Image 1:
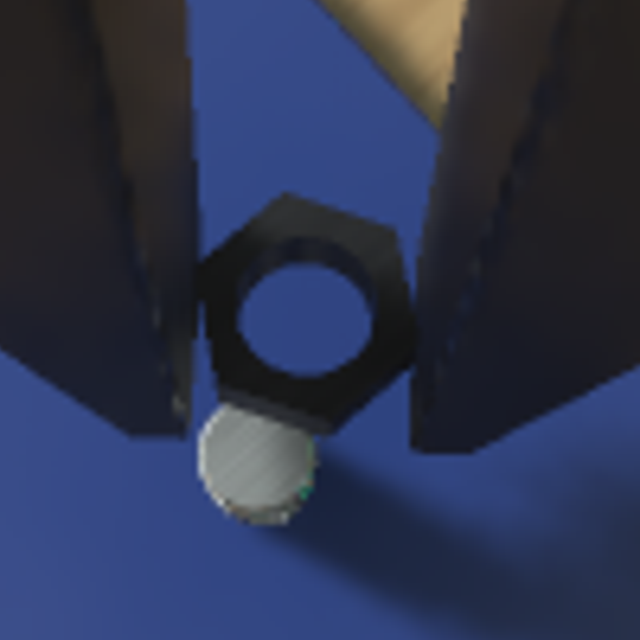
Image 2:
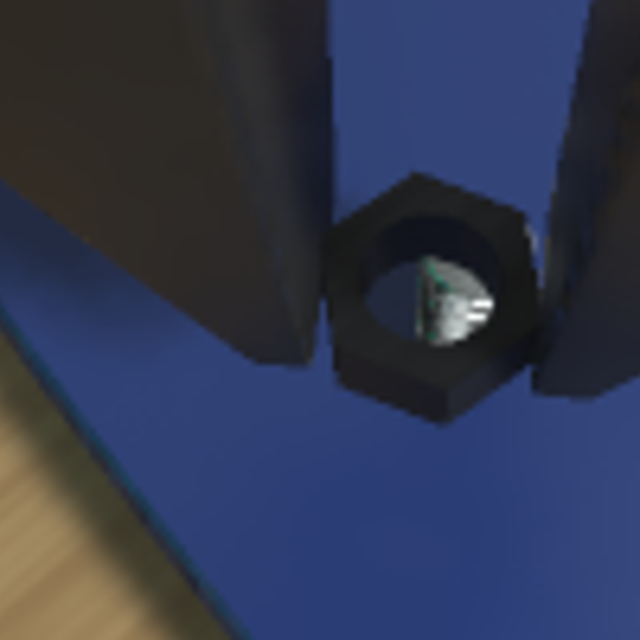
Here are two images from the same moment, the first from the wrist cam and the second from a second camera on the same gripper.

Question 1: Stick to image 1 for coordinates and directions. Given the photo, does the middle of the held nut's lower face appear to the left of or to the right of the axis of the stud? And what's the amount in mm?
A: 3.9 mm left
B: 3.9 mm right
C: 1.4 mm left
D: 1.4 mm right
B
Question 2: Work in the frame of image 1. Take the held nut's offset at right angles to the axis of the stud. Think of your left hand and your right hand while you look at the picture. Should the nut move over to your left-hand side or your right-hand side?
It should move over to the left-hand side.
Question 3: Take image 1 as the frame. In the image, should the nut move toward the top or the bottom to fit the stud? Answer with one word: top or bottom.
bottom
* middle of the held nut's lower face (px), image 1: [305, 329]
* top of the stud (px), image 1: [256, 453]
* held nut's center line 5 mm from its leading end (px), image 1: [306, 315]
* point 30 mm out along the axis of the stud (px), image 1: [248, 405]
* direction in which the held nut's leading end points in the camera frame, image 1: [-0.09, 0.19, 0.98]
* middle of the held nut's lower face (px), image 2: [428, 321]
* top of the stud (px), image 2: [479, 246]
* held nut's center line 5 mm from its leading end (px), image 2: [430, 296]
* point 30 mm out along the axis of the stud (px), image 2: [505, 48]
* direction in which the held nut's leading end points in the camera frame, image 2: [-0.10, 0.39, 0.91]
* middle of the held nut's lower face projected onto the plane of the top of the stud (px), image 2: [426, 346]
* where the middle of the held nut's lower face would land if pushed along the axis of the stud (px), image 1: [304, 338]
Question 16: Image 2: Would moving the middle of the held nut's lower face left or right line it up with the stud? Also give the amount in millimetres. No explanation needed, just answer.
right, 3.6 mm
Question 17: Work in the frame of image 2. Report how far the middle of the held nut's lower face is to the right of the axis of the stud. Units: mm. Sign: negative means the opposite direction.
-3.6
